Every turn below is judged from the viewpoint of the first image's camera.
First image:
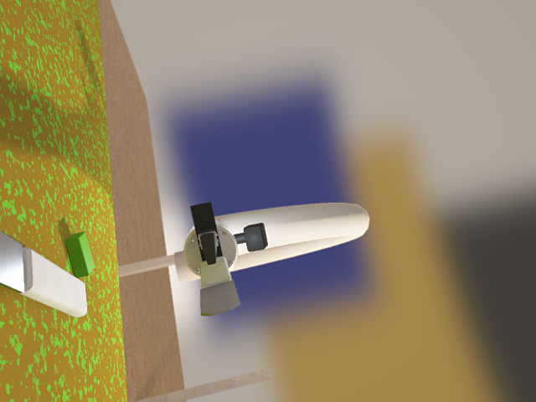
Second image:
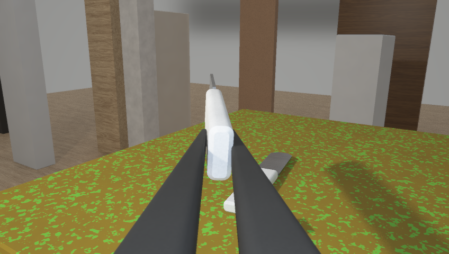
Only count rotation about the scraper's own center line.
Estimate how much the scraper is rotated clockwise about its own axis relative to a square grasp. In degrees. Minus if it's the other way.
-2.9
